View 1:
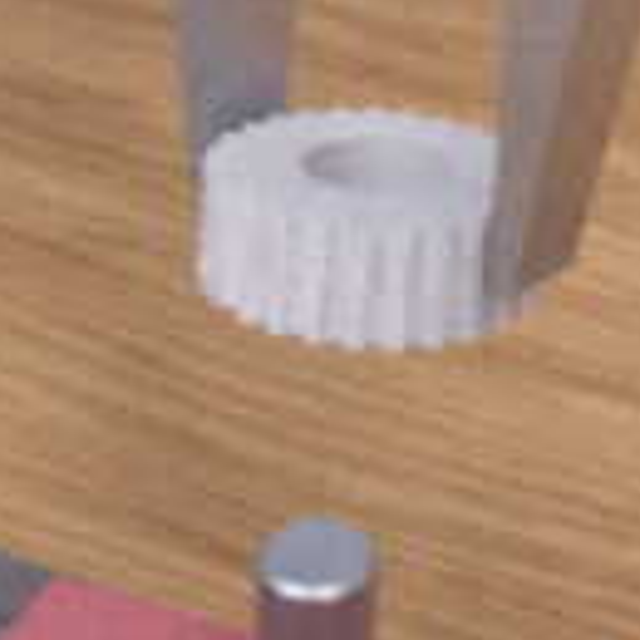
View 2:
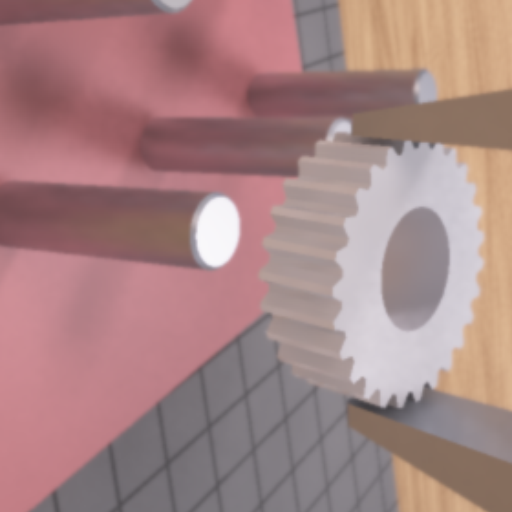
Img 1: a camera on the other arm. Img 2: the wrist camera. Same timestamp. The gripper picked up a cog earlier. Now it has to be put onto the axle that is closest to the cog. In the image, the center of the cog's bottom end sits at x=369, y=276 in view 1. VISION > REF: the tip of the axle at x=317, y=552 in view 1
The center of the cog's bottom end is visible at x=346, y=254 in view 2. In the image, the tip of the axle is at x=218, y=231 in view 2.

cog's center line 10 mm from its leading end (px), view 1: x=378, y=167
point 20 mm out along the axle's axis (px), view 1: x=321, y=356
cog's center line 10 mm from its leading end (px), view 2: x=415, y=268
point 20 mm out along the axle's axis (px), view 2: x=341, y=242
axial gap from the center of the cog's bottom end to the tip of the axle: 24.6 mm
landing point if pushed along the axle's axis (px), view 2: x=187, y=239
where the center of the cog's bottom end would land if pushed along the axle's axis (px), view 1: x=363, y=513
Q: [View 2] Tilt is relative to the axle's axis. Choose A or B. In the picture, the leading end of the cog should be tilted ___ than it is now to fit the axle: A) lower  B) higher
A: A
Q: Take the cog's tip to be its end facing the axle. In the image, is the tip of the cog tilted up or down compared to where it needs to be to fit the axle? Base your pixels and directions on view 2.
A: up
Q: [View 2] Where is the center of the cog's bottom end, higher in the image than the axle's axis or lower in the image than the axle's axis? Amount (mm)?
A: lower, 1.5 mm
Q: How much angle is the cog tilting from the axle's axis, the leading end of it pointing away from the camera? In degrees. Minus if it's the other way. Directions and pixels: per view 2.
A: +8
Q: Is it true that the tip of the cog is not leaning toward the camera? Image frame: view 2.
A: Yes
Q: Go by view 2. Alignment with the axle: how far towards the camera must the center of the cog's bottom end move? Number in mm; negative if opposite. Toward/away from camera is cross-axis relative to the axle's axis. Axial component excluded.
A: -6.5
